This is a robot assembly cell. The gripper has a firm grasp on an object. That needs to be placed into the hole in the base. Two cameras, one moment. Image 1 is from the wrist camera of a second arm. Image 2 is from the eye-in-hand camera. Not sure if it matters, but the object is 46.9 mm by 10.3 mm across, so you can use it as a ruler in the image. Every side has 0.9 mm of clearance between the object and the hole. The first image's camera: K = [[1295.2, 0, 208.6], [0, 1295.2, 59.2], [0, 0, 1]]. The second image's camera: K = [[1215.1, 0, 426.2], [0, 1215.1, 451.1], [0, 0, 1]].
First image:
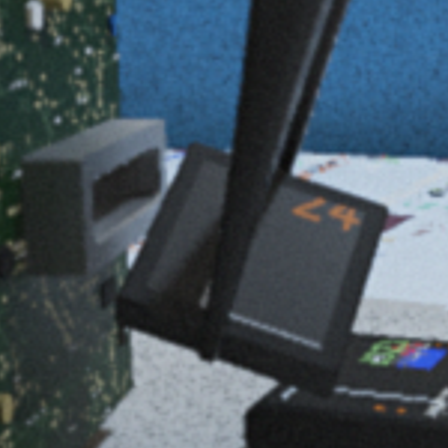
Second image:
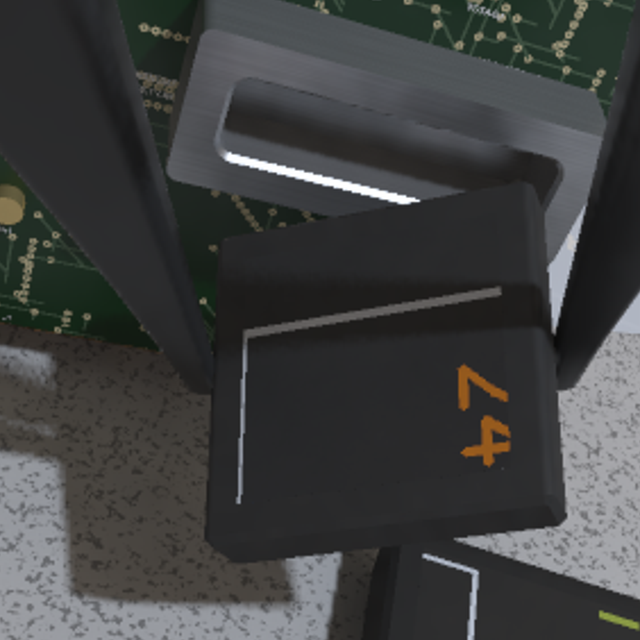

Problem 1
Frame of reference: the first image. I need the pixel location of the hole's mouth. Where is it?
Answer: [129, 190]

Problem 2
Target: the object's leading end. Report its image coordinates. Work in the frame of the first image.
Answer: [153, 227]

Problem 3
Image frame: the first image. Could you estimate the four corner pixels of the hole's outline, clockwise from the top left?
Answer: [92, 182], [158, 146], [160, 197], [95, 242]

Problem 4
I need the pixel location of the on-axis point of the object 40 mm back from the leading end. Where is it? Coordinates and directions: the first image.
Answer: [328, 287]

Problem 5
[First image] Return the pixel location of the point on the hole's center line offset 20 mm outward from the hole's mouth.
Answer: [218, 190]

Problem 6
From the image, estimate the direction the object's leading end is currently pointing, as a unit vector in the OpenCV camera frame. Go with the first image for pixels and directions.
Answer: [-0.94, -0.30, 0.16]

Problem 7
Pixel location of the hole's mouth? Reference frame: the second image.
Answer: [394, 159]

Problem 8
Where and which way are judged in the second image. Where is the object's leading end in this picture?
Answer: [379, 225]

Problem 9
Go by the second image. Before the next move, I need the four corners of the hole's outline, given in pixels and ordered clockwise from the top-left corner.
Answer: [237, 78], [565, 165], [530, 230], [216, 153]

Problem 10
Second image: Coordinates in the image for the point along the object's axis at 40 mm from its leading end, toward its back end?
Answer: [382, 482]

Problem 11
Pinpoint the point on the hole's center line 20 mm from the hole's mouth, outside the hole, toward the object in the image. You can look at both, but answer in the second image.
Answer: [408, 247]

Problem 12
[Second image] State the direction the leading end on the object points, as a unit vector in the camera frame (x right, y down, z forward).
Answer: [-0.03, -0.92, 0.39]

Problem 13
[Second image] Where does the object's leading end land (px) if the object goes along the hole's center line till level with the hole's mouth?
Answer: [376, 204]

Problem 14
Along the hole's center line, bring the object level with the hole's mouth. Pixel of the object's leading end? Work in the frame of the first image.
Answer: [131, 227]

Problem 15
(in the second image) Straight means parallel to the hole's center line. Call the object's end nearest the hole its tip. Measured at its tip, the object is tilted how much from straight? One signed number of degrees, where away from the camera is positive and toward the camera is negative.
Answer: -18°

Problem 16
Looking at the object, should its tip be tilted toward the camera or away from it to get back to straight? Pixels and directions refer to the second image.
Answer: away

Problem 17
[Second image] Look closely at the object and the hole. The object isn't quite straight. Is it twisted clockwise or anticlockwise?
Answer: anticlockwise

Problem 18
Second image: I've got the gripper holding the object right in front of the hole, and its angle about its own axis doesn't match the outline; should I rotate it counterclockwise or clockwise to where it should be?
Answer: Rotate it 38° clockwise.

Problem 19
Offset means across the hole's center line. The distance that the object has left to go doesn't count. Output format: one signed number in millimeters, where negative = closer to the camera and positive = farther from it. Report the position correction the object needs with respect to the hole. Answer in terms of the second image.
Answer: -7

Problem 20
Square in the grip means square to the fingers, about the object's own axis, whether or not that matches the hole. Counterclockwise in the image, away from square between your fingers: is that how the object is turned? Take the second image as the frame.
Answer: Yes

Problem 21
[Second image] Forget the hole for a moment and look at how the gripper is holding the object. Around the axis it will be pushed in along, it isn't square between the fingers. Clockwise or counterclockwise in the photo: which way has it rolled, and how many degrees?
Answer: counterclockwise, 18 degrees

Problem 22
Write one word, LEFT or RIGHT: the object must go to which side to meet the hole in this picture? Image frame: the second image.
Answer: RIGHT

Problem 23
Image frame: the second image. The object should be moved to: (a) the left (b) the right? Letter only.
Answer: b

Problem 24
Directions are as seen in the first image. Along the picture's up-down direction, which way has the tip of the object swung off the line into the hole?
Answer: Upward

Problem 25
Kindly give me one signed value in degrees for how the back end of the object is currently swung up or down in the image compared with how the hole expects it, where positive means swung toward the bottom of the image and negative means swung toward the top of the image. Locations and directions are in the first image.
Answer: +18°
